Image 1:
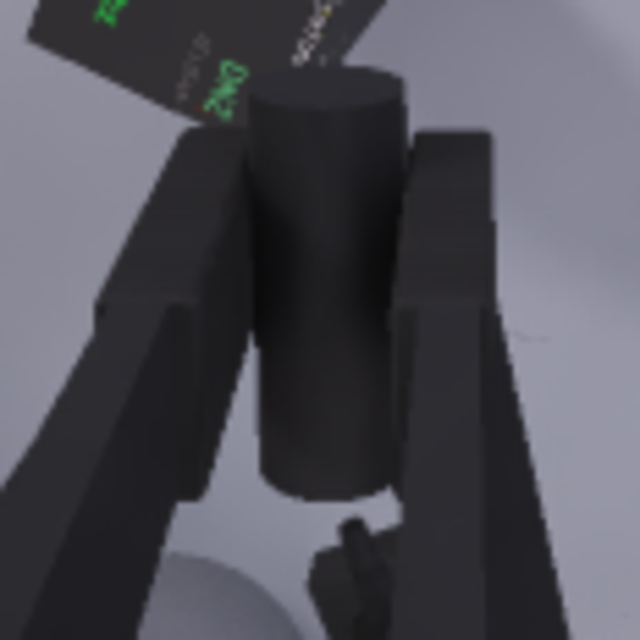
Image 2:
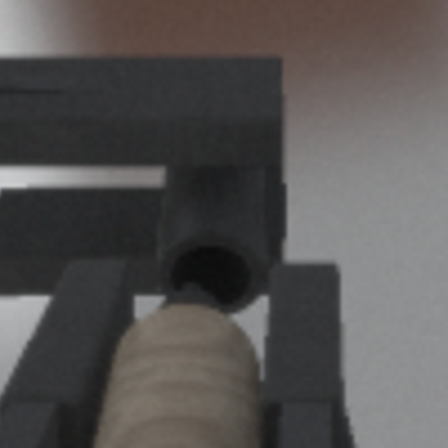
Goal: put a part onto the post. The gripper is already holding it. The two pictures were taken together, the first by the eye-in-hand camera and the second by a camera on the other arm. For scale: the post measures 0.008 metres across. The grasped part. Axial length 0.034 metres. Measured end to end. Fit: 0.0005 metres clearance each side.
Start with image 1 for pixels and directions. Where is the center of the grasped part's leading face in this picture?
[334, 467]
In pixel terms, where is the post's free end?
[350, 524]
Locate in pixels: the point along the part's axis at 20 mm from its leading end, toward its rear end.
[330, 245]
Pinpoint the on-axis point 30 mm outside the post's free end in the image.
[212, 211]
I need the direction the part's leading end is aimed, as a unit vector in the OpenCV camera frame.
[-0.01, 0.96, 0.29]
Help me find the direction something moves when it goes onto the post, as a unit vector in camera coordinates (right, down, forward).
[0.34, 0.89, 0.29]
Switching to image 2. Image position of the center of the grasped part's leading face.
[211, 277]
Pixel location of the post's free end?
[193, 292]
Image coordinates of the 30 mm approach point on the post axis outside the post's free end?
[199, 217]
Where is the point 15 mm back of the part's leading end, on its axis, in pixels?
[214, 200]
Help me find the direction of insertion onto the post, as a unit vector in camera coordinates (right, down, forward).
[0.04, 0.29, -0.96]
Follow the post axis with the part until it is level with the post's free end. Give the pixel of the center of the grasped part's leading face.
[210, 290]
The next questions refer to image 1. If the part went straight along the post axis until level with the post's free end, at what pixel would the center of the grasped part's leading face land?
[353, 512]
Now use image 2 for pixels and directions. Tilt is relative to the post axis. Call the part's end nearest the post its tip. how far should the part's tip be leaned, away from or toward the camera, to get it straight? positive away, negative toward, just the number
-20.4°
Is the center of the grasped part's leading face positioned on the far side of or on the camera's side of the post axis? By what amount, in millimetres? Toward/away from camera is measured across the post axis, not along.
0.3 mm to the camera's side
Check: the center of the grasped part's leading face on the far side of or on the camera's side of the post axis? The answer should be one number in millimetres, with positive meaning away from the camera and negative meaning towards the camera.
-0.3
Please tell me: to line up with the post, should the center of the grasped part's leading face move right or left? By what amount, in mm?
1.9 mm left
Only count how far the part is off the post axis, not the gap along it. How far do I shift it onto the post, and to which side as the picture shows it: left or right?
1.9 mm to the left
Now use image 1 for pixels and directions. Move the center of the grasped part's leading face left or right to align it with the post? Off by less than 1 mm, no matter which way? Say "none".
none
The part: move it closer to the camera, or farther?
Closer
